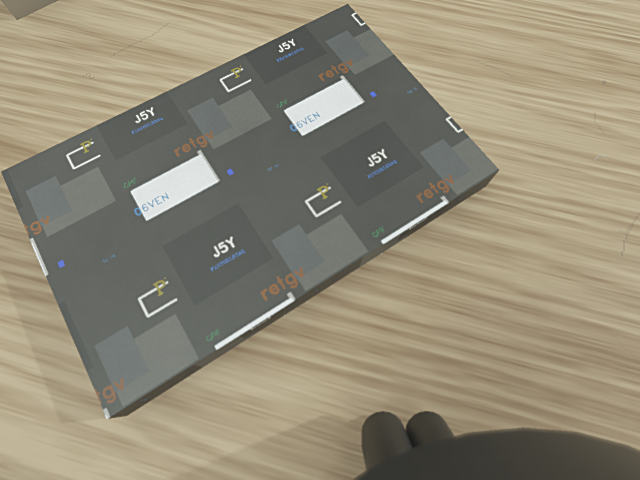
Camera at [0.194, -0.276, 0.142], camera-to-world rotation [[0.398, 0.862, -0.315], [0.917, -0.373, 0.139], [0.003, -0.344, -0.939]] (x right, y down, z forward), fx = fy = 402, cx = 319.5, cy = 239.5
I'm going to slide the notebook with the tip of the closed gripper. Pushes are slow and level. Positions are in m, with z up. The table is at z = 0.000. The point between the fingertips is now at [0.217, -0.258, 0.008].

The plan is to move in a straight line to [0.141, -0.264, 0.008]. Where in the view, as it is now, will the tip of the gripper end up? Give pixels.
[290, 230]

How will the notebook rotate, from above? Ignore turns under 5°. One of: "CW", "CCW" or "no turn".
no turn
